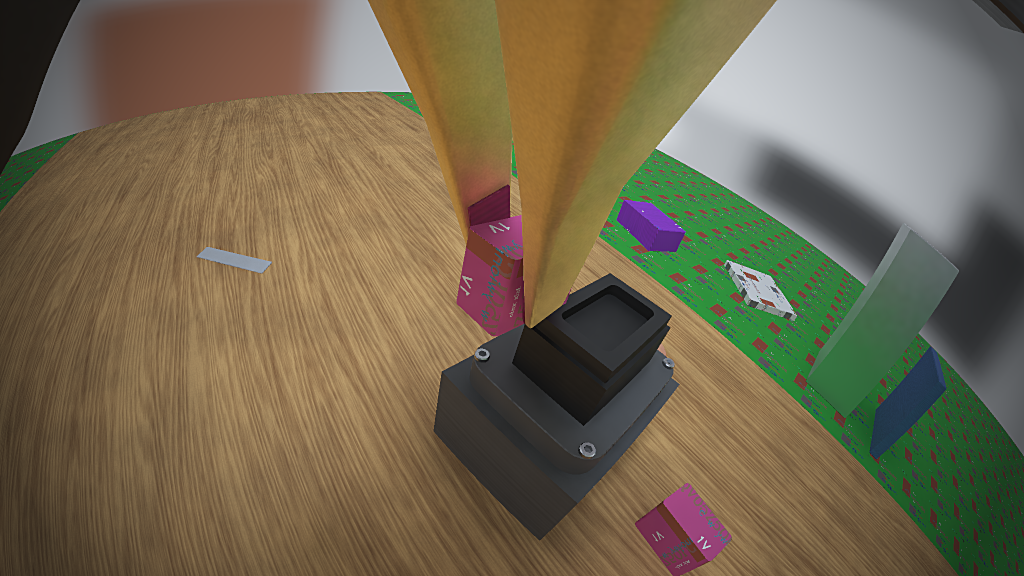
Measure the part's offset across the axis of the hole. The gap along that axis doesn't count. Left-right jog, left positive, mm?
-36.1 mm

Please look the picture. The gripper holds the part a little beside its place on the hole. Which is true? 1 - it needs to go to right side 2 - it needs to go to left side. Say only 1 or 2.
1

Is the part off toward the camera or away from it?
toward

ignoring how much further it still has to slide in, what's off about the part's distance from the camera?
it's too close

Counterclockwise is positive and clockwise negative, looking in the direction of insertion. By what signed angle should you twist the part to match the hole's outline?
+1.6°

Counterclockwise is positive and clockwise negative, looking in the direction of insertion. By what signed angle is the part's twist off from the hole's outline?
-1.6°
